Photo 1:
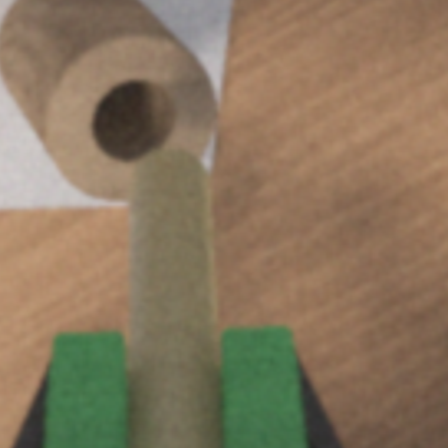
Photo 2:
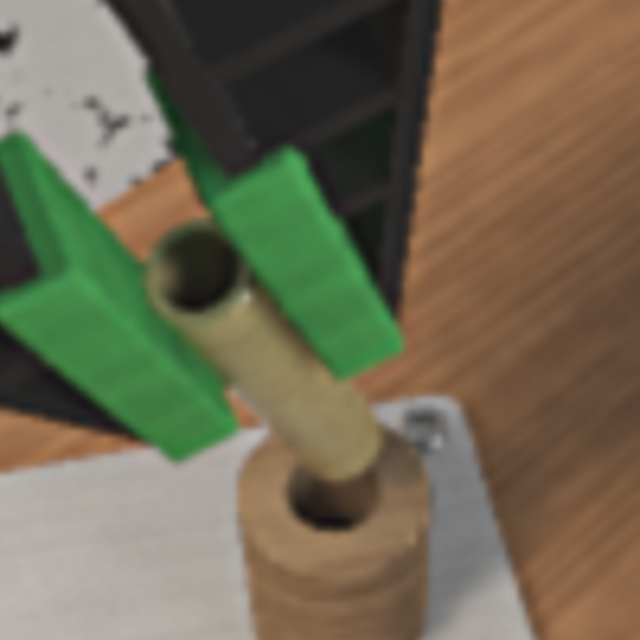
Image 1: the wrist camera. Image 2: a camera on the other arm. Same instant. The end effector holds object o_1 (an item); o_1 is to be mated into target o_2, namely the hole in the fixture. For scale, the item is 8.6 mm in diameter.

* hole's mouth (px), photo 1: (133, 120)
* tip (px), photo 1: (169, 181)
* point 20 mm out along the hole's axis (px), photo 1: (189, 190)
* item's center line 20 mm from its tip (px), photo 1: (172, 308)
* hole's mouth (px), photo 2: (333, 491)
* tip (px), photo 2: (337, 437)
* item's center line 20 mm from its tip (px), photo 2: (288, 380)
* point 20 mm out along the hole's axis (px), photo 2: (328, 381)
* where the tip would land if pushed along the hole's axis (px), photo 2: (340, 505)
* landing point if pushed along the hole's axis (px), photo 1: (134, 136)

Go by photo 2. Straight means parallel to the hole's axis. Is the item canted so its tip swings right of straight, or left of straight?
Right

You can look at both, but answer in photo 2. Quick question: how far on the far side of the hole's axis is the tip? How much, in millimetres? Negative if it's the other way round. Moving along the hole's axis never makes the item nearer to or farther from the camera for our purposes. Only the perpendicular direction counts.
-1.8

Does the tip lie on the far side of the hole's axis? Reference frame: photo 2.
no

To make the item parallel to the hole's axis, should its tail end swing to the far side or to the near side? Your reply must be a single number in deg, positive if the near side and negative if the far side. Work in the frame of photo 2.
-18

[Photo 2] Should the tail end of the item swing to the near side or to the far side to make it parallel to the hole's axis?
far side
